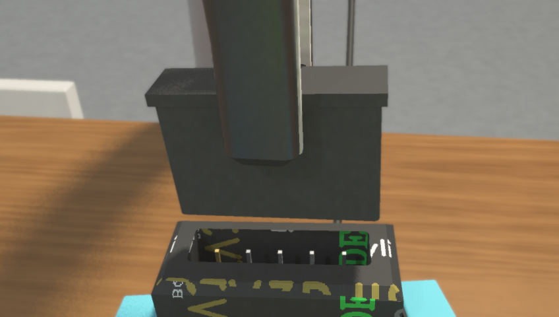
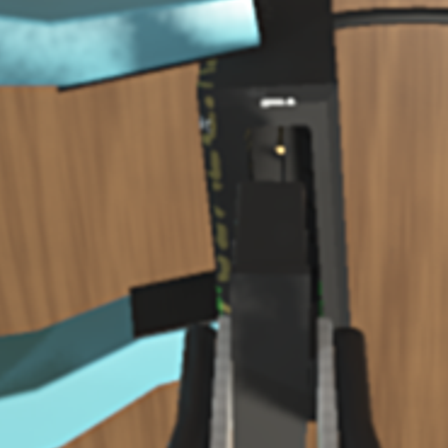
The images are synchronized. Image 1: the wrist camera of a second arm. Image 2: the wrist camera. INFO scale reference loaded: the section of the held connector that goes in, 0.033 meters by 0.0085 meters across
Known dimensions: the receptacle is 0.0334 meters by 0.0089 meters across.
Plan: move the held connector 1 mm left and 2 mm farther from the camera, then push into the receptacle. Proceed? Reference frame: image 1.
Not yet. Tilt the held connector's rear end 2 degrees right, pivoting on its leading end. Twist it 4 degrees counterclockwise, as seen from its rear end. Then make that move, and guide it straight in.
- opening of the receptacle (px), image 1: [279, 246]
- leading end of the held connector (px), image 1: [281, 202]
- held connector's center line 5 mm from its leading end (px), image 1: [278, 178]
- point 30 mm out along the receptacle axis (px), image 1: [269, 103]
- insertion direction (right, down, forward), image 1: [0.04, 0.82, 0.56]
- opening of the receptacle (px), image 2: [286, 228]
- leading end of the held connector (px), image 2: [270, 286]
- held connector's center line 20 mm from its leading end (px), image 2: [269, 378]
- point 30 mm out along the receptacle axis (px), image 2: [286, 364]
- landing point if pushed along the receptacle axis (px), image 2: [270, 235]
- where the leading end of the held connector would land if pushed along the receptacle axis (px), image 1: [284, 254]
